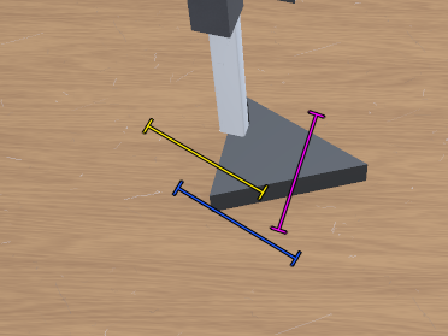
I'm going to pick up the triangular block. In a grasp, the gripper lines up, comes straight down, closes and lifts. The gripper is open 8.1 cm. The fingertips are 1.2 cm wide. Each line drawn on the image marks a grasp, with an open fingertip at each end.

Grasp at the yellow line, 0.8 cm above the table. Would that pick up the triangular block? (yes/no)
no
